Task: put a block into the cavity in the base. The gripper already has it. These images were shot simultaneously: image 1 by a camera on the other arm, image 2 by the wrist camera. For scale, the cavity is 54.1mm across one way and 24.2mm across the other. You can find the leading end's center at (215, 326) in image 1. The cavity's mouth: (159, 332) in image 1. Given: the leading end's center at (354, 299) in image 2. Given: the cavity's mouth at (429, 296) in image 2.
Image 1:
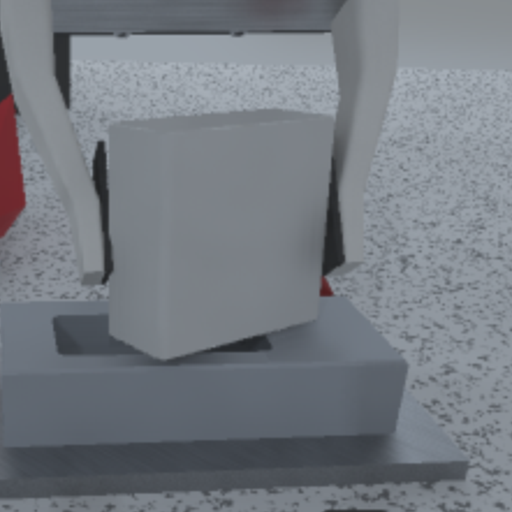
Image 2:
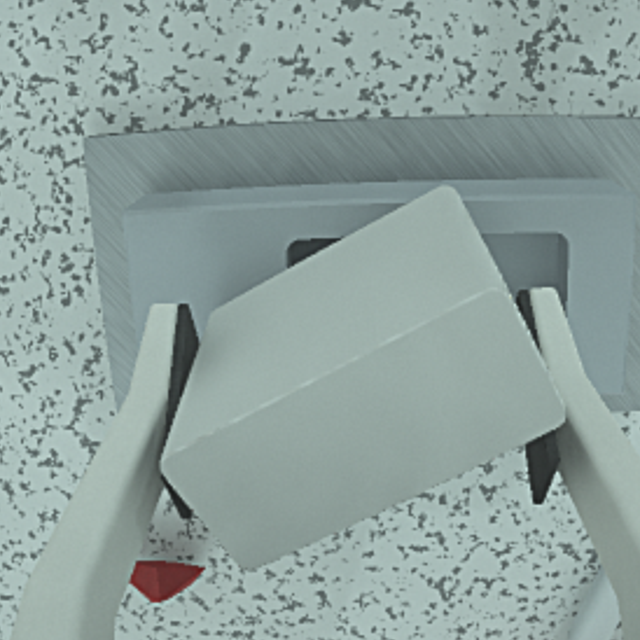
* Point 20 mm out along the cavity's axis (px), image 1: (164, 259)
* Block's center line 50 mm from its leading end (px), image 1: (224, 127)
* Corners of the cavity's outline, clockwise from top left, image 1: (51, 315), (249, 311), (275, 351), (57, 356)
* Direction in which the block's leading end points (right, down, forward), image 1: [0.01, 0.94, 0.34]
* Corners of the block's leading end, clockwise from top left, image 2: (204, 315), (450, 180), (506, 284), (268, 407)
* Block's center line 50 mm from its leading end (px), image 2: (360, 436)
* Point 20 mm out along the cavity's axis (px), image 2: (438, 329)
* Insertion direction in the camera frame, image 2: [0.01, -0.35, 0.94]
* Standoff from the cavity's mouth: 1.7 mm
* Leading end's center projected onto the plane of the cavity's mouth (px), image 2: (354, 296)
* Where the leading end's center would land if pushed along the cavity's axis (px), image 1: (214, 332)
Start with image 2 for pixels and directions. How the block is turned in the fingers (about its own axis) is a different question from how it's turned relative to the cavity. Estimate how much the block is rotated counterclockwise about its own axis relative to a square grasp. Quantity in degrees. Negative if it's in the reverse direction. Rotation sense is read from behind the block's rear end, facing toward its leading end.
27
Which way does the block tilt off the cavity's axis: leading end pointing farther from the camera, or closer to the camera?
Closer
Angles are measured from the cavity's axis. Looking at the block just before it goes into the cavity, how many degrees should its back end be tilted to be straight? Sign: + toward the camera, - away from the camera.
+5°
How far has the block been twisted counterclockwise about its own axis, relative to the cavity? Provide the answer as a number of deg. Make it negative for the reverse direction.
27
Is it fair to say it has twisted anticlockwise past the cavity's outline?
Yes
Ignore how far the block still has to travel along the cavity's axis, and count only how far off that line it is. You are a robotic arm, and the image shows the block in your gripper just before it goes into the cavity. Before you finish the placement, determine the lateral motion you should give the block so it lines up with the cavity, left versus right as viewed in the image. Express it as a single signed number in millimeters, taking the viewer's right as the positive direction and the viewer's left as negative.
+14.3 mm
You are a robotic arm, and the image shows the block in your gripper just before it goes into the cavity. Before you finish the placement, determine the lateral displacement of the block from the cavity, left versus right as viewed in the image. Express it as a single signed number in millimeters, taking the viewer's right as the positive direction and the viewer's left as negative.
-14.3 mm
